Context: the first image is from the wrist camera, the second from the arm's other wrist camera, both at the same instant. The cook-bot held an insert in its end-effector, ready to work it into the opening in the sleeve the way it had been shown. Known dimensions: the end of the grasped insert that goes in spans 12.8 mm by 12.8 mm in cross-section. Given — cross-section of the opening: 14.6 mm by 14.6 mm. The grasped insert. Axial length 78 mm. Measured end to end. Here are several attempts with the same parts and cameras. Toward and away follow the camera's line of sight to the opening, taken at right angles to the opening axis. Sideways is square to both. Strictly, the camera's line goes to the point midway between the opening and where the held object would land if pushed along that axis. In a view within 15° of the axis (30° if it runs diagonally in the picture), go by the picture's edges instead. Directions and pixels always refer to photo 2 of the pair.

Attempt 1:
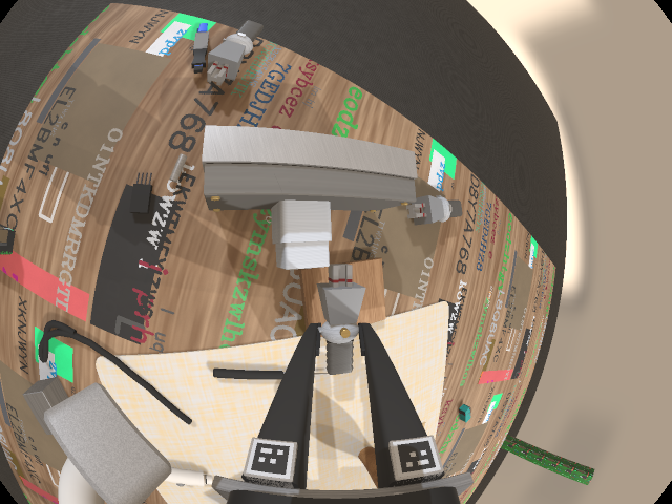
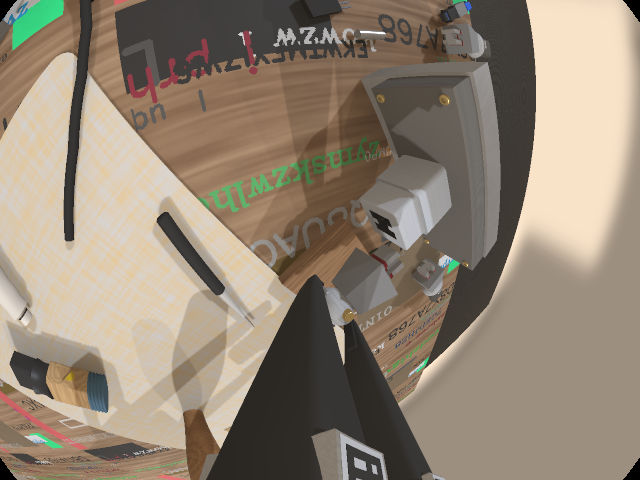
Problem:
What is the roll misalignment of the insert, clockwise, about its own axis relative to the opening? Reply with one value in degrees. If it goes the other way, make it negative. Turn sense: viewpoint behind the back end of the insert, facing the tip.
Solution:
-10
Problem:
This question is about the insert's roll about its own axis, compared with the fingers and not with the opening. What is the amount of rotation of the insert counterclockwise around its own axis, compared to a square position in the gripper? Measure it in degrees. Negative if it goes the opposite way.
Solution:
-15
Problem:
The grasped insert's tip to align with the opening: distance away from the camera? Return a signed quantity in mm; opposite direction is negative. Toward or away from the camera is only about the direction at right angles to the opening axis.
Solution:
-21.2
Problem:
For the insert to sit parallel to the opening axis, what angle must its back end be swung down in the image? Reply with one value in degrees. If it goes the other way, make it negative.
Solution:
+2
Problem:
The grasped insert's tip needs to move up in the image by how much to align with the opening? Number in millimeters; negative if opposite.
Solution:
+16.2
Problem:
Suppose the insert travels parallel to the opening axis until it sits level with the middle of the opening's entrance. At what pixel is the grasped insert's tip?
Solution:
[394, 254]
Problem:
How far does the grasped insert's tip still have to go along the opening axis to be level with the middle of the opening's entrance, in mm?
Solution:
0.5 mm

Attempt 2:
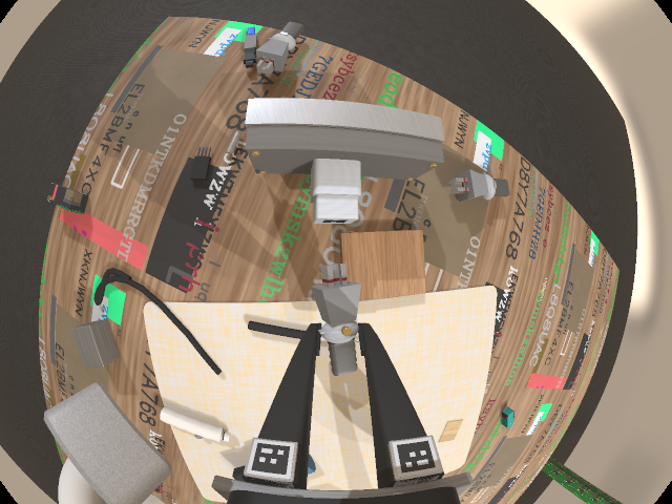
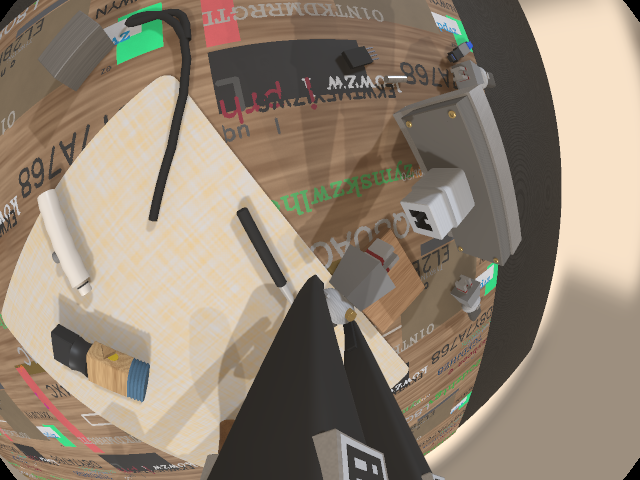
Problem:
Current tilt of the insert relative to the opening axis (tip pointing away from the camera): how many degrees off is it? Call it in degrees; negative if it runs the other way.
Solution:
-3
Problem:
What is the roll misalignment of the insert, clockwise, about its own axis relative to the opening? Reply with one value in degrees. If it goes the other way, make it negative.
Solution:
+13
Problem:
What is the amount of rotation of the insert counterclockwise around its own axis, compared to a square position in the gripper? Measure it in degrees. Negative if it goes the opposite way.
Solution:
-22
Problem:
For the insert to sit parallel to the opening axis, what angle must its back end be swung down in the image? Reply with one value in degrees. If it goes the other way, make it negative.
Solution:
-5
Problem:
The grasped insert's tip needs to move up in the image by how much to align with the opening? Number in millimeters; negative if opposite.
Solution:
-1.6
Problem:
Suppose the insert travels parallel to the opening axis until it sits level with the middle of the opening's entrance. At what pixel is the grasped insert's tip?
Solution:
[419, 218]
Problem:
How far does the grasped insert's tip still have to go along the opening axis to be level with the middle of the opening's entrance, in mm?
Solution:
28.7 mm
